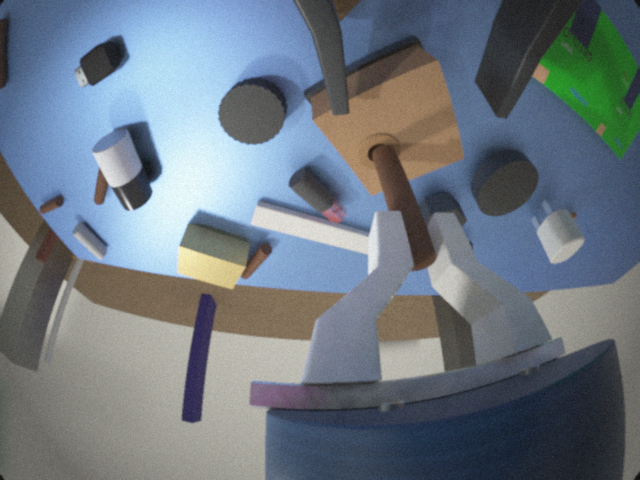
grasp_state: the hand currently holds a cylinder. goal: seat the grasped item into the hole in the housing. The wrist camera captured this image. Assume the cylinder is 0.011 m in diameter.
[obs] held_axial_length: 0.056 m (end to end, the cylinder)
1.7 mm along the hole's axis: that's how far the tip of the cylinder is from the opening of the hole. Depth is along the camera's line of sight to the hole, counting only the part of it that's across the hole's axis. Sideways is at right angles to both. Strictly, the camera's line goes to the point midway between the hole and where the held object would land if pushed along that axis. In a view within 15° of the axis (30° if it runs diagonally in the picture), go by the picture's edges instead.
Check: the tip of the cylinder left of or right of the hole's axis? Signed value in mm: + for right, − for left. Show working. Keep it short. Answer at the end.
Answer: Tip at (384, 155), hole at (379, 153)
Gap along the axis ≈ 1.7 mm
Pushed straight in, it lands at (383, 152)
Its miss has a component of 3.9 px right
Scale that way ≈ 2.17 px/mm
Offset = 3.9 / 2.17 = 1.8 mm
=> 1.8
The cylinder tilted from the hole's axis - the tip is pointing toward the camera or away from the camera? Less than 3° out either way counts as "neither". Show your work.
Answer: Tip at (384, 155)
50 mm back along its center line: (414, 245)
If it were straight, that would be at (415, 254)
The difference has a component of 7.8 px toward the camera
At about 1.34 px/mm, that's 7.8 / 1.34 = 5.8 mm
Its back end leans asin(5.8 / 50) = 7° that way, so its tip points away from the camera
=> Away
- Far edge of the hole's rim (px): (382, 161)
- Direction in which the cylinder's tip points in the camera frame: [-0.01, -0.79, 0.61]
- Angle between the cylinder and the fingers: 2°
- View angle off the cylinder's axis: 35°
